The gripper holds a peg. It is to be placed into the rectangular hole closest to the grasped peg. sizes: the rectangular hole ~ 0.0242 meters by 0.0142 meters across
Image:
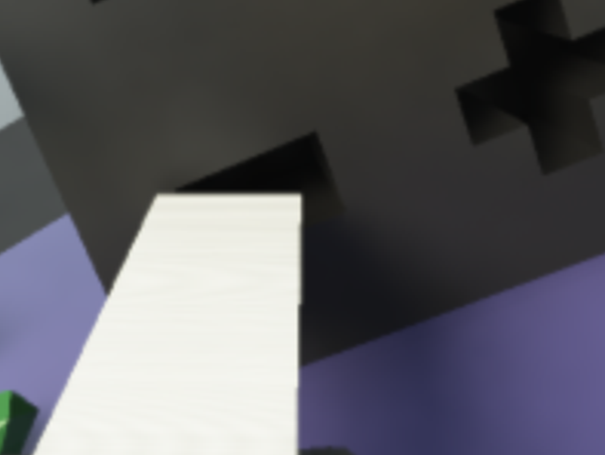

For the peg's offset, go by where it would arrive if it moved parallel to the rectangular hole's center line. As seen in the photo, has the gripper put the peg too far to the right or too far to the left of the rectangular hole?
It has put it too far to the left.
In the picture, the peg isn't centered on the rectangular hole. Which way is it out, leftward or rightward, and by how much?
Leftward, 5.3 mm
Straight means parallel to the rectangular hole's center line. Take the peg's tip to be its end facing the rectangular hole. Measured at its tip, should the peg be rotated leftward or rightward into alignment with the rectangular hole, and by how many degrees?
Leftward, 5°
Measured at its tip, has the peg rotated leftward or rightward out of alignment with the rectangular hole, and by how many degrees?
Rightward, 5°
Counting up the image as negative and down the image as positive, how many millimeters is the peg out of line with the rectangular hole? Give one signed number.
+3.2 mm
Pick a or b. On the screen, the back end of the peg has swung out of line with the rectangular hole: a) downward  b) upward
a
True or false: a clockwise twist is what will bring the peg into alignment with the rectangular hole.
False
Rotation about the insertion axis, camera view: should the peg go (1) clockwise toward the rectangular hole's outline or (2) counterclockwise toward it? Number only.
2
